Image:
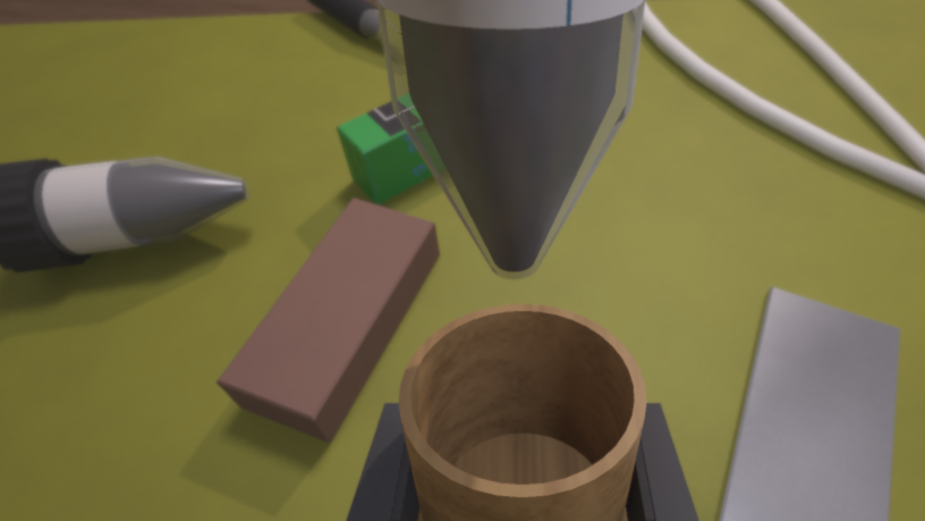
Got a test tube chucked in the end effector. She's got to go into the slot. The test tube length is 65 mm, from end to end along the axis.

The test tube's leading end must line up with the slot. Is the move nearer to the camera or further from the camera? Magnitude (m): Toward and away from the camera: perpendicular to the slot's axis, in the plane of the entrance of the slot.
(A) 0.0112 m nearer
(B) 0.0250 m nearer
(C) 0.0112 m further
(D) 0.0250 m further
A
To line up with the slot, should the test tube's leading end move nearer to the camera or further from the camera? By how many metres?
nearer, 0.0112 m
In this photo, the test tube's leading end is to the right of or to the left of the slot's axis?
left
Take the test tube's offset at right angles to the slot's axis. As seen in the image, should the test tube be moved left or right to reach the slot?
Right
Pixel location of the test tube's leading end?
(514, 264)
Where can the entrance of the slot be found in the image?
(522, 385)
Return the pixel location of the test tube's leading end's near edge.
(514, 279)
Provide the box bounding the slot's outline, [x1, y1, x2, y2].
[410, 311, 634, 483]
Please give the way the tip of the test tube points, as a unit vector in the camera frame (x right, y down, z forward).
[0.00, 0.76, 0.65]
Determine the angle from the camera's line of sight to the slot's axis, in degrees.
40.6°
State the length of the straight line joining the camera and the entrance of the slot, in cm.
7.3 cm
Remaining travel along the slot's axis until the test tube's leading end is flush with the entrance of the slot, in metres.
0.0102 m
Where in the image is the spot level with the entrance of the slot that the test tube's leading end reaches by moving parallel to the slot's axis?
(515, 323)
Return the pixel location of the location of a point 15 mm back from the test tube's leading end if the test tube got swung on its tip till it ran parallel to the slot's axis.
(513, 156)
